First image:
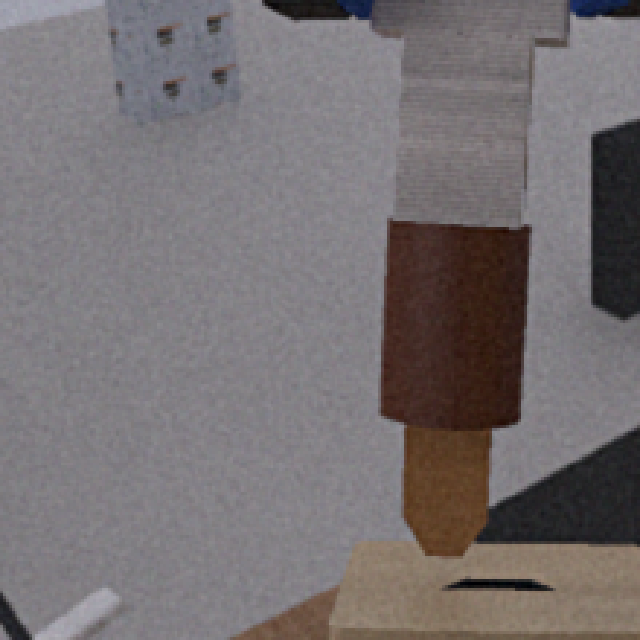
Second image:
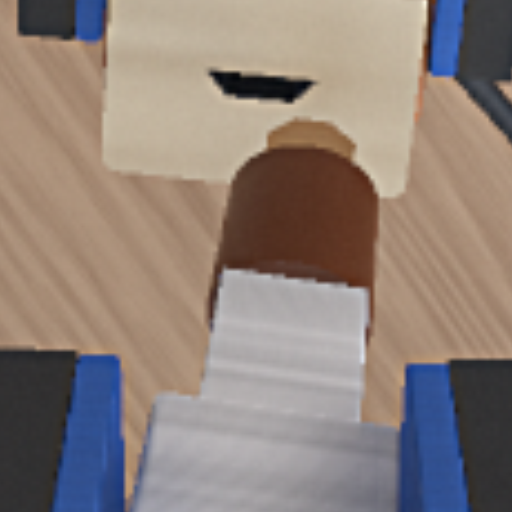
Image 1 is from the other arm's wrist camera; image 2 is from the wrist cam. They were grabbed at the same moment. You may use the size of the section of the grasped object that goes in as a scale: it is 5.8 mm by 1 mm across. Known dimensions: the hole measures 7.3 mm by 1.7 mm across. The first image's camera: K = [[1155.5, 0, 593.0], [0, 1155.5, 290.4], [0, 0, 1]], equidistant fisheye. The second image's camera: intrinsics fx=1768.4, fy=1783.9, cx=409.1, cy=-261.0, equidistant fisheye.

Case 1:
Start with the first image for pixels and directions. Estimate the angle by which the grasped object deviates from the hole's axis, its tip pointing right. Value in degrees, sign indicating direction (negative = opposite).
-2

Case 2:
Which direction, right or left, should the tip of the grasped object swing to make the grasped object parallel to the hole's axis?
right

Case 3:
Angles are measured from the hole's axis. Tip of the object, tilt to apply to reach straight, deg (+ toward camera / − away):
-2°

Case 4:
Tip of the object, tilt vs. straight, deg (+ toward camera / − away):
2°

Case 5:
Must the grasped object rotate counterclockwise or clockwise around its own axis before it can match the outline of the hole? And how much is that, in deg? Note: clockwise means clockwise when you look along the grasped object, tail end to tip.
3 degrees counterclockwise

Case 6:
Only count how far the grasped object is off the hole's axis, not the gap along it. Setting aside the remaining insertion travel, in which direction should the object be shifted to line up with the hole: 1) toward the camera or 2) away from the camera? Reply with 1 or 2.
1

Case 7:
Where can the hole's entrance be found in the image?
(498, 584)

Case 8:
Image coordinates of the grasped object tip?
(443, 555)

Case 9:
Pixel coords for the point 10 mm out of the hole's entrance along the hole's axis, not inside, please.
(500, 443)

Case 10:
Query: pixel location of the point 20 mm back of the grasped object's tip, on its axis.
(457, 266)

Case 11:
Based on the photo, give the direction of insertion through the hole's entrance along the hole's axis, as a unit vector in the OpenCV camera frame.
[-0.03, 0.99, 0.15]

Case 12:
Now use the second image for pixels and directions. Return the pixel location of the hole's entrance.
(260, 87)

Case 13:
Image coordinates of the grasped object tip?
(313, 123)

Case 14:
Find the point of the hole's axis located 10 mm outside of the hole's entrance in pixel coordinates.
(252, 159)

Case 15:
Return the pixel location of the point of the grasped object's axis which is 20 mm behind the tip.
(292, 291)

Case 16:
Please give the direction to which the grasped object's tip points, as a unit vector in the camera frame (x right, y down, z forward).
[0.01, -0.29, 0.96]

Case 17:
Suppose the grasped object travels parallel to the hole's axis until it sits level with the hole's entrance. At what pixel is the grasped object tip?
(314, 113)

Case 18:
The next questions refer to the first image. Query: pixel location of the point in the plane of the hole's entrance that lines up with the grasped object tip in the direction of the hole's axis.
(443, 574)
